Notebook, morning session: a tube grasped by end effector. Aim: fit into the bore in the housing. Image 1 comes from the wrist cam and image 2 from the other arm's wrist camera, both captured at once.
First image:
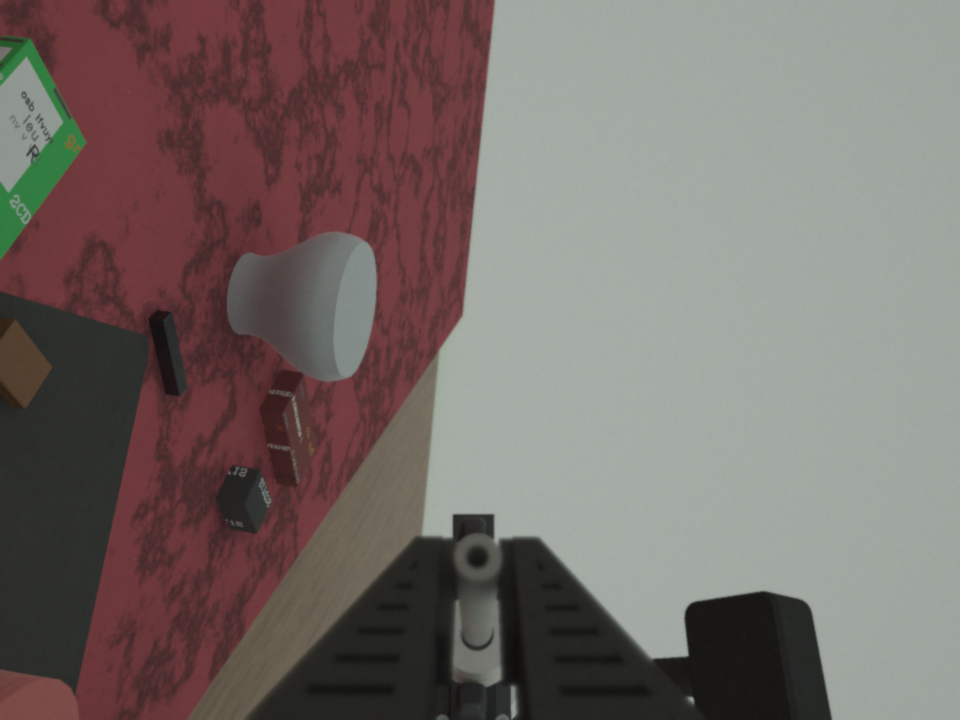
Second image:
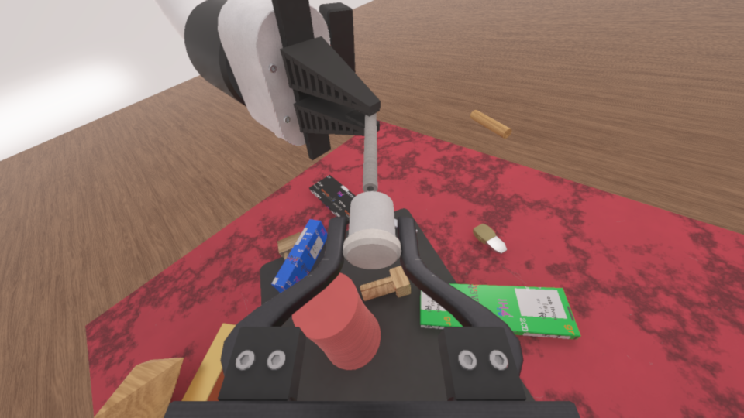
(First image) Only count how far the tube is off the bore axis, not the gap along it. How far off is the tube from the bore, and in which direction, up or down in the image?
0.8 mm down
